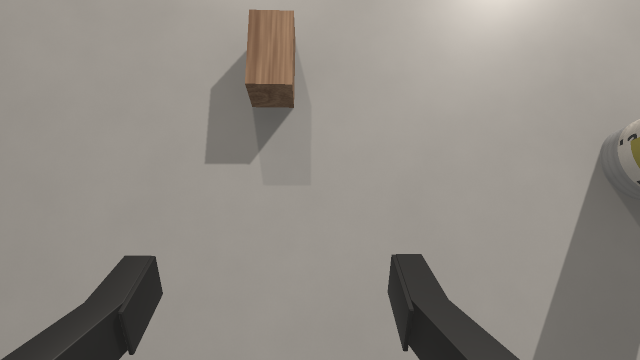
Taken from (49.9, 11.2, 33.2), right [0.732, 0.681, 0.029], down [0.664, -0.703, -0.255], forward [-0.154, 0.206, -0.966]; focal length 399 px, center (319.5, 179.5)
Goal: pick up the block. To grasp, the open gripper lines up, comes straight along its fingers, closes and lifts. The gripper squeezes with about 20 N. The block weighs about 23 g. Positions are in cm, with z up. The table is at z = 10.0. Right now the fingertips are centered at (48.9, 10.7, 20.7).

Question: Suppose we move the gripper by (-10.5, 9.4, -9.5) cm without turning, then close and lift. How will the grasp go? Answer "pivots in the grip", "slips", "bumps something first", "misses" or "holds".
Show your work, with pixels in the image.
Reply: Open fingertips: (216, 47) and (329, 49)
Their height above the table: 1.2 cm
Way in: clear.
The fingers overlap it by 3.0 cm from their tips.
Width at the pads: 2.5 cm
Once gripped, the pads press on it head-on.
Weight: about 23 g
Center of mass: (272, 60)
The pads can hold that.
Answer: holds
